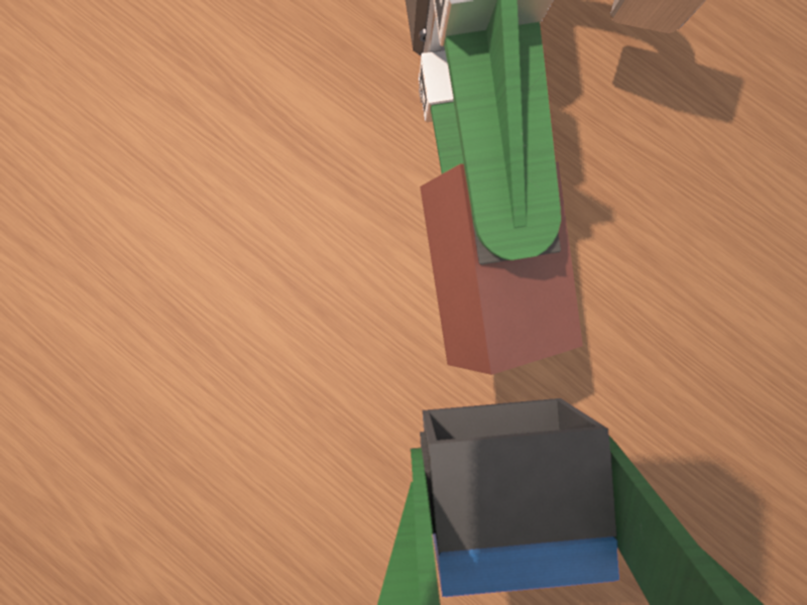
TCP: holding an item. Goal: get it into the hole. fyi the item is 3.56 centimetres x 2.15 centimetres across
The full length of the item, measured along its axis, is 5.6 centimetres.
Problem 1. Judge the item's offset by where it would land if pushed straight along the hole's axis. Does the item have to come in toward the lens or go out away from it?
in
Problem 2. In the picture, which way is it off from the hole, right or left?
right
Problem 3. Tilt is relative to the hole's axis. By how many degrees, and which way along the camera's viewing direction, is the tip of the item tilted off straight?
3° away from the camera
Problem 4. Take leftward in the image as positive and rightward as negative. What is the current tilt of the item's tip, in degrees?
-4°
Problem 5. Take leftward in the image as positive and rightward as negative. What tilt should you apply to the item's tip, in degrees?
4°
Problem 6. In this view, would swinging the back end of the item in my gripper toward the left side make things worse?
Yes
